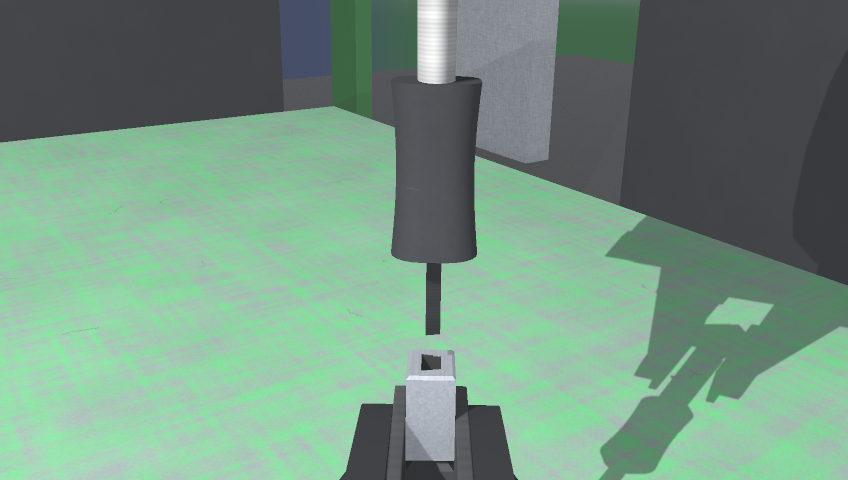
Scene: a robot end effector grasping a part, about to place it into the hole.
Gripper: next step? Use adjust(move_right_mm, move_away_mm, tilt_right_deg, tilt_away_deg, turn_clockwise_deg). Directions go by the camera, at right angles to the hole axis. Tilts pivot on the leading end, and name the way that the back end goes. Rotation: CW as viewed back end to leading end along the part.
adjust(-0.2, 0.1, 0, 0, 0)
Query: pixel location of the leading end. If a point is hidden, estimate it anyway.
(432, 329)
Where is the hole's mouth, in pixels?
(431, 362)
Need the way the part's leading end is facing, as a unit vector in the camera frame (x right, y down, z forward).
[-0.01, 0.96, 0.28]
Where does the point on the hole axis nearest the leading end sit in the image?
(431, 329)
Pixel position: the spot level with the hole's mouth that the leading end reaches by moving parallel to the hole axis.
(432, 362)
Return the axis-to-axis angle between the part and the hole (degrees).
0
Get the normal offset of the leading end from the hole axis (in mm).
0.2
